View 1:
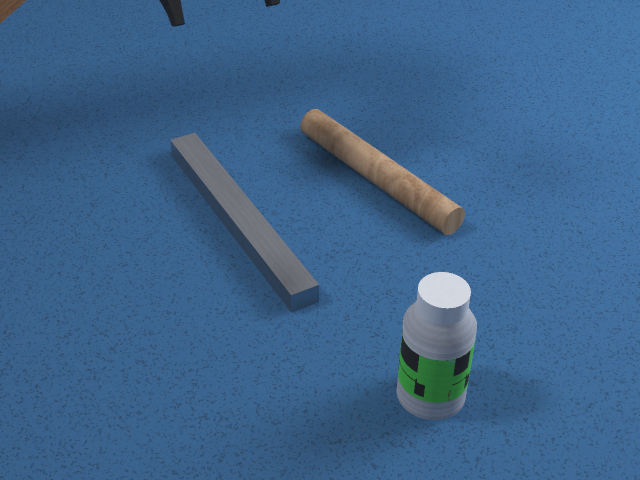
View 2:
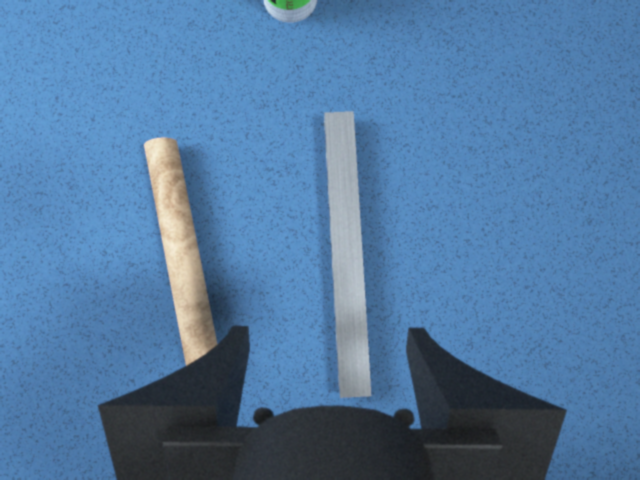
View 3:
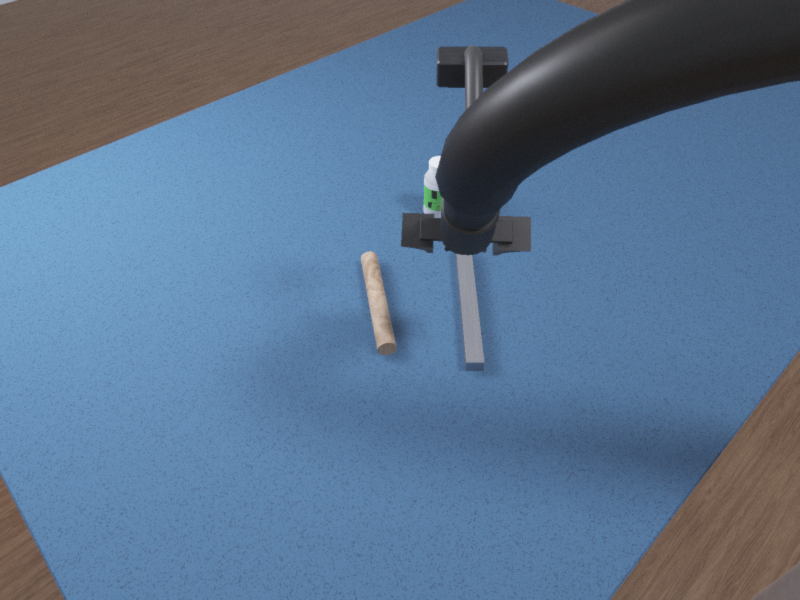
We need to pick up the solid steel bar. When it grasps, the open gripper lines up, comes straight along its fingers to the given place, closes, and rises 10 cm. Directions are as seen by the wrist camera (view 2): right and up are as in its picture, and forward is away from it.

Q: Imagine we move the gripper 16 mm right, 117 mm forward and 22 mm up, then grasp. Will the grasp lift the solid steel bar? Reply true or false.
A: false

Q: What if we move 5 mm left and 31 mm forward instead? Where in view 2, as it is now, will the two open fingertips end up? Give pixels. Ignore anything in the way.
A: [250, 321] and [382, 323]

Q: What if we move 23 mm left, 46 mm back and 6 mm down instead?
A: [137, 397] and [355, 399]

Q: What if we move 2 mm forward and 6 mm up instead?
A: [250, 320] and [406, 321]

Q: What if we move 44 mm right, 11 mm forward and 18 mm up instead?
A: [361, 286] and [508, 288]
